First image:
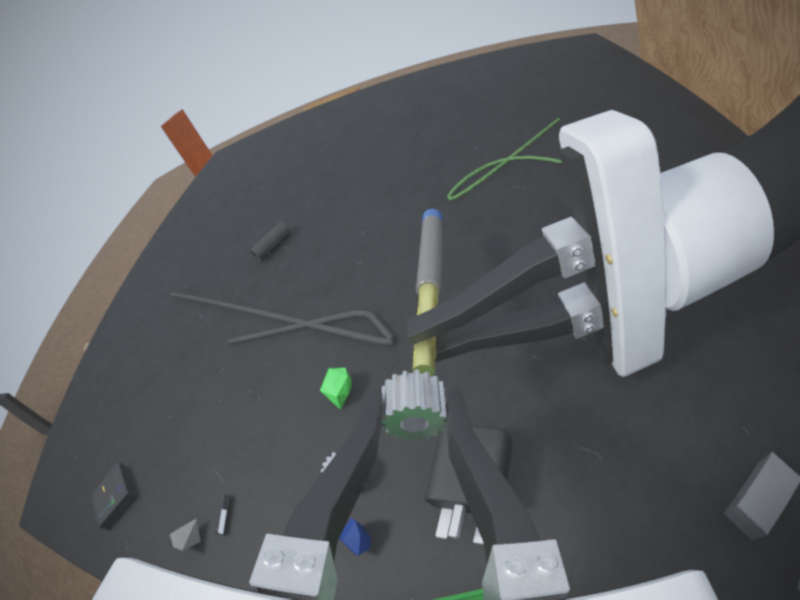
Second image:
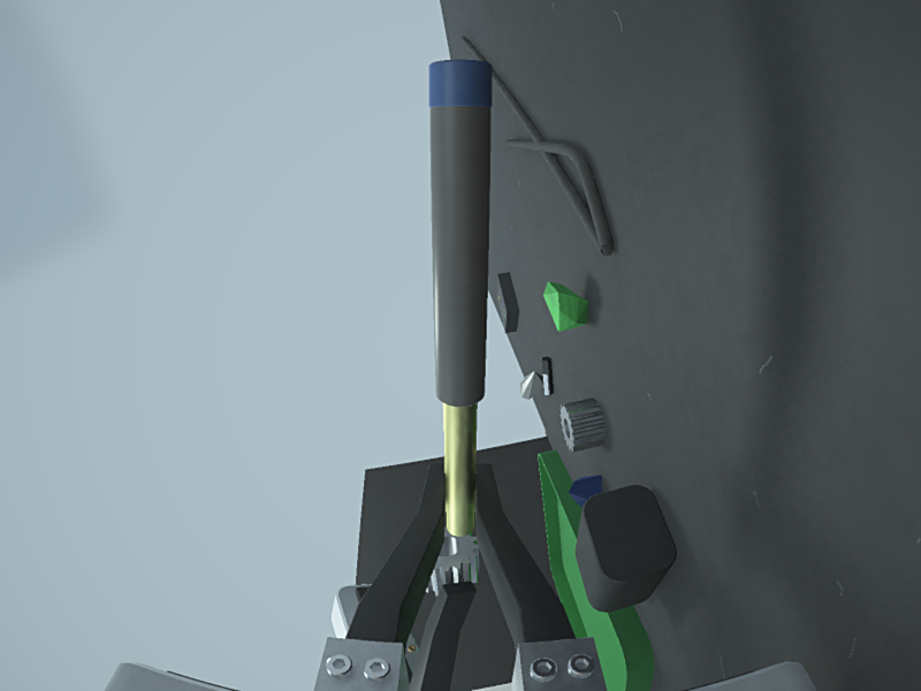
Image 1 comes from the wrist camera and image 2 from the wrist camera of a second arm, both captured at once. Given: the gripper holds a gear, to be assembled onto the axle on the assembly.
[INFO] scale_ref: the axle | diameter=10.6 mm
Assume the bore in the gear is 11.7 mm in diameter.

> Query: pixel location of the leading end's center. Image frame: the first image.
(413, 390)
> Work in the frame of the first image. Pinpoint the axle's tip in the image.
(423, 371)
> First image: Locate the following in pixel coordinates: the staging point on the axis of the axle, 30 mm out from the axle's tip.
(419, 424)
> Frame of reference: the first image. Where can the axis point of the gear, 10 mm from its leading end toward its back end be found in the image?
(413, 408)
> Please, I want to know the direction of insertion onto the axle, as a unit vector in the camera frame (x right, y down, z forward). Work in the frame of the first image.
[0.09, -0.63, 0.77]
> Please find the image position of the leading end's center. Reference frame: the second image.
(445, 546)
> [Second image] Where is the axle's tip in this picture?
(460, 526)
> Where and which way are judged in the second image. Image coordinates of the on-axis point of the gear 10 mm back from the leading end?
(447, 561)
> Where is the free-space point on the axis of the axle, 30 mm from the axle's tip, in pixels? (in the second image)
(460, 568)
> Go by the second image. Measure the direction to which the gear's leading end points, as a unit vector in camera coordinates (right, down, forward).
[-0.05, -0.92, -0.38]
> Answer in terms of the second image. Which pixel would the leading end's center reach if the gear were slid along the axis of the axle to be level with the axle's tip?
(444, 523)
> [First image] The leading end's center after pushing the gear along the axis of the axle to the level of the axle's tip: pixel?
(415, 364)
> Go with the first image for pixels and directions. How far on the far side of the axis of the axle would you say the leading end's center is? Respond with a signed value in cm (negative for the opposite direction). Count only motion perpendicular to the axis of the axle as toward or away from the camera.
-0.50
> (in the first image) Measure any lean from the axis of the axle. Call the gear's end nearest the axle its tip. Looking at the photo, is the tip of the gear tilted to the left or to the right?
To the left.
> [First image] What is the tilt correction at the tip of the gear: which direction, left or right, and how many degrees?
Right, 6°
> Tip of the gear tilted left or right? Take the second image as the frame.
Left
